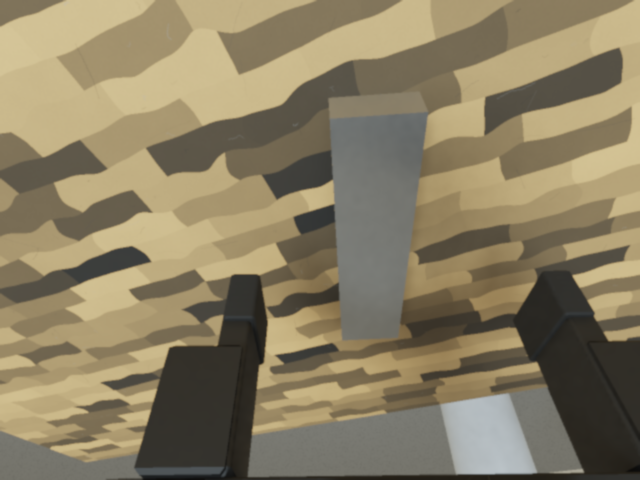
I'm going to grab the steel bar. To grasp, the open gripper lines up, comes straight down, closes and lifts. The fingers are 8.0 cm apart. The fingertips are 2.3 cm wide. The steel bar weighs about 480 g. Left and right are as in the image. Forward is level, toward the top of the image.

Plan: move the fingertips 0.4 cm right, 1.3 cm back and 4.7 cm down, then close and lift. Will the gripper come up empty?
No.

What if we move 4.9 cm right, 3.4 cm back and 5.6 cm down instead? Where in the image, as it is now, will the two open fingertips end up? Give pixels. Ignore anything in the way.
[386, 245] and [556, 243]

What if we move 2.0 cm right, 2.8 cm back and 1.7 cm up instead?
[330, 394] and [575, 391]

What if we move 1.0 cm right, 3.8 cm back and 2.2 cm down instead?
[302, 312] and [494, 310]

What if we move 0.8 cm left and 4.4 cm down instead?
[252, 207] and [460, 205]

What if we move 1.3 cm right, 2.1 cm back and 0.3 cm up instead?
[306, 344] and [543, 341]

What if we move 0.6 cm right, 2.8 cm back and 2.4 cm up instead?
[285, 416] and [539, 413]

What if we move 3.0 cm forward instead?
[252, 229] and [568, 225]
